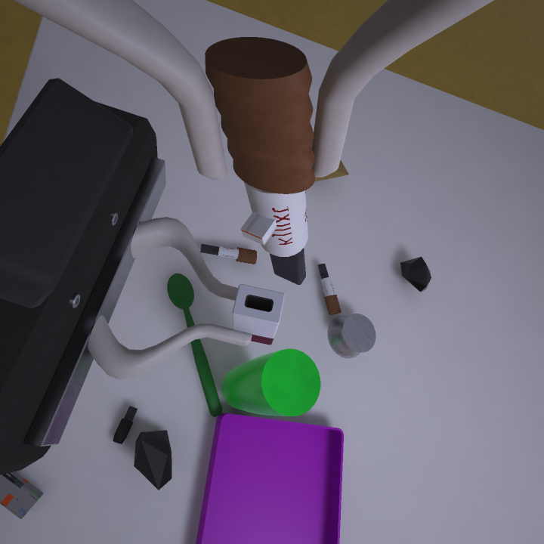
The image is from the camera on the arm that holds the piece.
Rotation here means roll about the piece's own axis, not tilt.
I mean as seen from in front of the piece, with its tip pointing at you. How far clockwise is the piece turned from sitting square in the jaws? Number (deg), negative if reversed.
-32

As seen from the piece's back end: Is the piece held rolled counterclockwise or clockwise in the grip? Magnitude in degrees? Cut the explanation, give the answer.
32 degrees clockwise

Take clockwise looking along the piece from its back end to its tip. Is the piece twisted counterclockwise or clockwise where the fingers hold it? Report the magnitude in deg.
32 degrees clockwise
